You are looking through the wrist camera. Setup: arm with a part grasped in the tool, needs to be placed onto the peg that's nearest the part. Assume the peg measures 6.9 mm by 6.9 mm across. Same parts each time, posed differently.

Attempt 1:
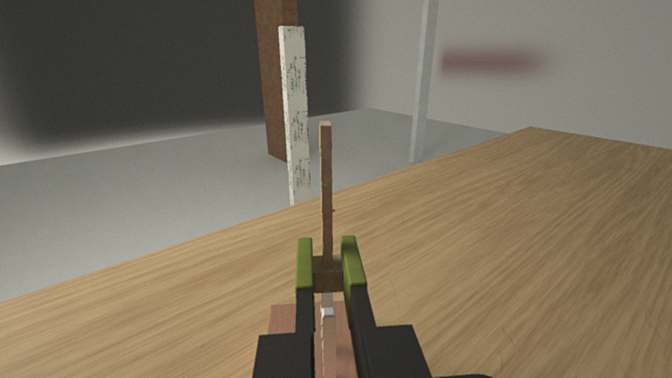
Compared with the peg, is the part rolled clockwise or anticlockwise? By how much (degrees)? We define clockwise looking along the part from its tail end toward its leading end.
0°
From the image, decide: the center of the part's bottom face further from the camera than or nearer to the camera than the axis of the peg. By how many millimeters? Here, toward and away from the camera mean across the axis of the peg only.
0.0 mm
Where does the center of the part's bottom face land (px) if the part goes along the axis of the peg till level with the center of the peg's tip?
(328, 311)

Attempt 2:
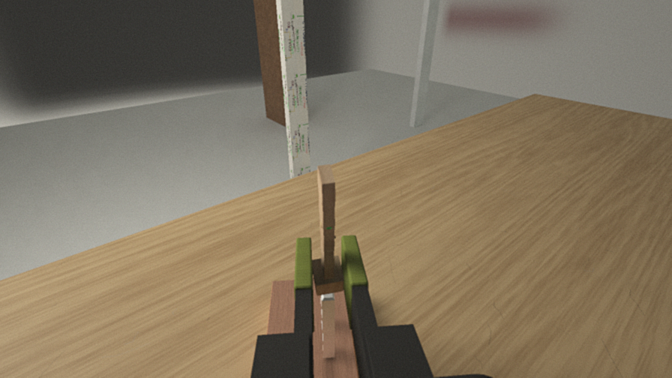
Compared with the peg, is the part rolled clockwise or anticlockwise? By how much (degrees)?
7° anticlockwise
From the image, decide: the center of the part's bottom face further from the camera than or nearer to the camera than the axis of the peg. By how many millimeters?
3.6 mm nearer
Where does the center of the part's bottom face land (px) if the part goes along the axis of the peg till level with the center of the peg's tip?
(328, 299)

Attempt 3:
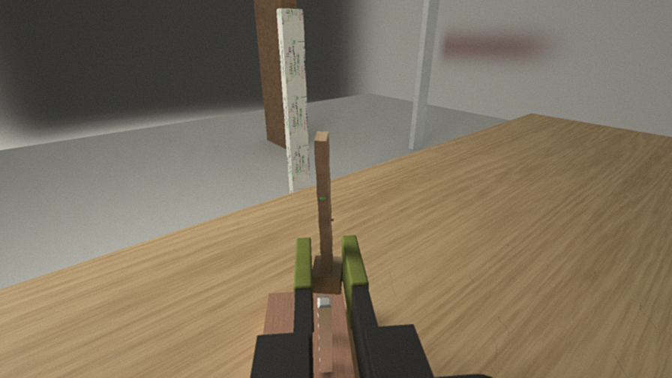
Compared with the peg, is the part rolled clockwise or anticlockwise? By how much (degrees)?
10° clockwise
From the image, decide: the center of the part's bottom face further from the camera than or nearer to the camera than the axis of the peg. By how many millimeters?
0.1 mm nearer
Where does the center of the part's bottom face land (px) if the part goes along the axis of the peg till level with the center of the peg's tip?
(328, 301)

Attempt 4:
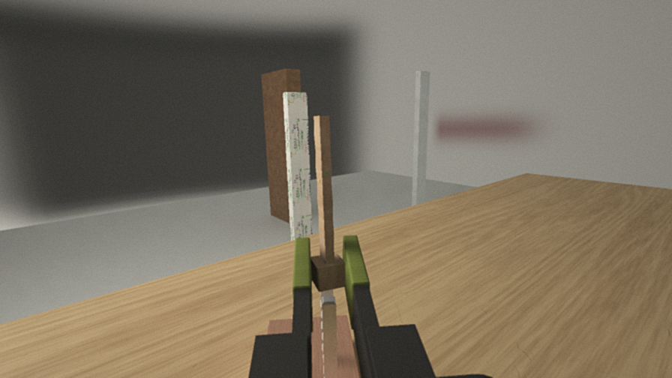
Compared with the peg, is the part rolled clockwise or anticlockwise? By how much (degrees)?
14° anticlockwise
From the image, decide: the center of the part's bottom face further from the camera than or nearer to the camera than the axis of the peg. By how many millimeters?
1.8 mm nearer
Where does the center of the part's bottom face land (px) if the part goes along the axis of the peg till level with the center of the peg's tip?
(328, 300)

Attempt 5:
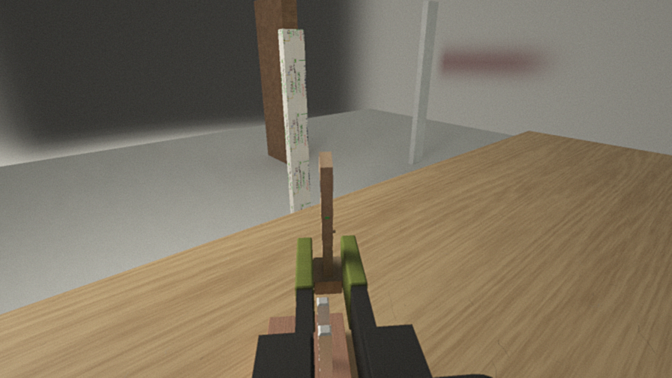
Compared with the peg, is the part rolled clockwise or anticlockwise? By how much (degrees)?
1° clockwise
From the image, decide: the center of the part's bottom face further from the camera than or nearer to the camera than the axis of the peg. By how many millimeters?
4.4 mm further
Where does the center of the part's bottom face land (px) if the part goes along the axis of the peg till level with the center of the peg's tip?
(328, 322)

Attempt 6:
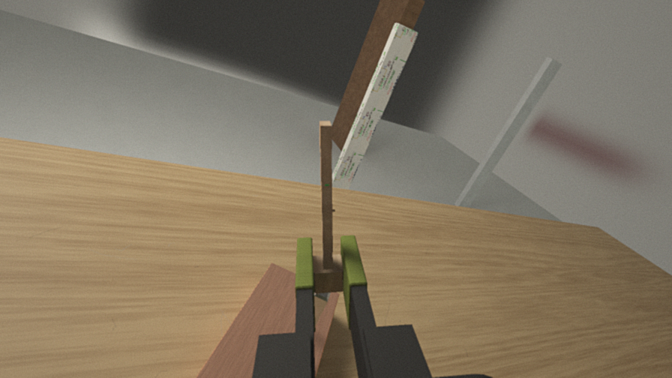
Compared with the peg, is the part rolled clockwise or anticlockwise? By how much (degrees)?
17° anticlockwise
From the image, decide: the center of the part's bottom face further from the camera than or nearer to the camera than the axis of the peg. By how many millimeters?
0.2 mm further
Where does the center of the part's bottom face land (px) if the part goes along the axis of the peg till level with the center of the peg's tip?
(323, 292)

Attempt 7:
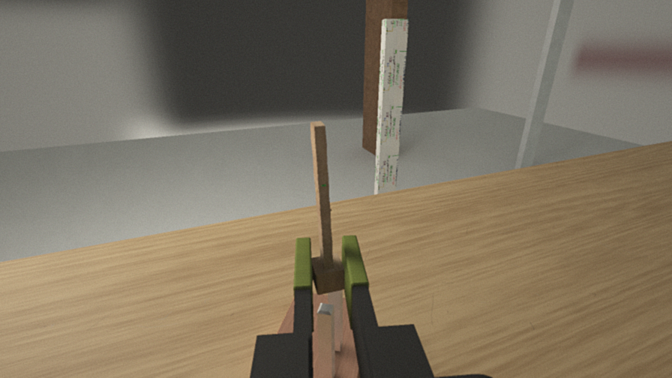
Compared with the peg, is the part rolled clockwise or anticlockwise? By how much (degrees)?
27° anticlockwise
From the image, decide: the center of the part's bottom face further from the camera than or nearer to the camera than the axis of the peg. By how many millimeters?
4.3 mm further
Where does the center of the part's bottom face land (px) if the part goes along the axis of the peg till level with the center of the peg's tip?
(328, 300)

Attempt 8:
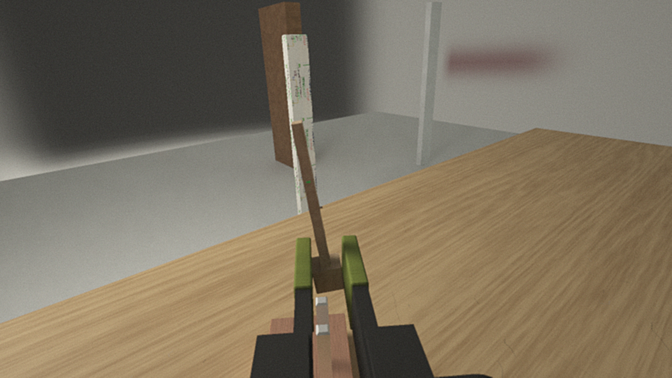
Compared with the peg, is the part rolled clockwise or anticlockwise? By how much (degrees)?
1° anticlockwise
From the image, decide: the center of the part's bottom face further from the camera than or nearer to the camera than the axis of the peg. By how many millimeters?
0.4 mm further
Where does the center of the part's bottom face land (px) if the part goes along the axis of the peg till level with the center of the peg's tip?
(332, 326)
